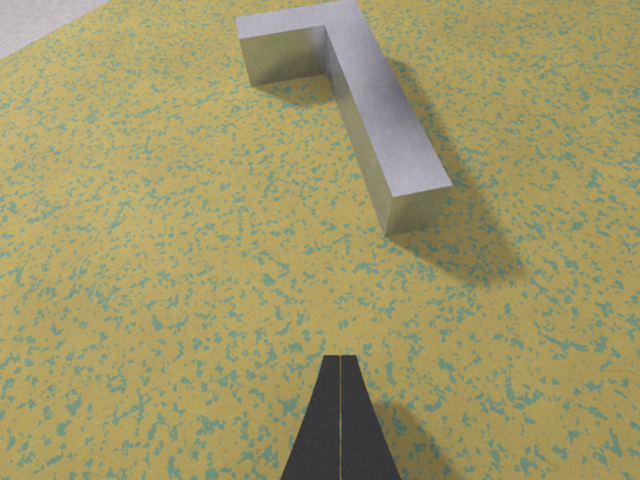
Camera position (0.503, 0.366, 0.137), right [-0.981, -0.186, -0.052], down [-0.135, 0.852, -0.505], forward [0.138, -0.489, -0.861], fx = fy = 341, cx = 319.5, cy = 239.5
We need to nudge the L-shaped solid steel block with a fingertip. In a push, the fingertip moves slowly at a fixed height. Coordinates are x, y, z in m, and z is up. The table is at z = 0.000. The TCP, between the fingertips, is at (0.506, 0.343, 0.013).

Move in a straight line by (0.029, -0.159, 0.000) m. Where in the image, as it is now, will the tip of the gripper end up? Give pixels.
(334, 75)

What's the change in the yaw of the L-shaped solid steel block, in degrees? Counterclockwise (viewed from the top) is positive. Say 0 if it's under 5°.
0
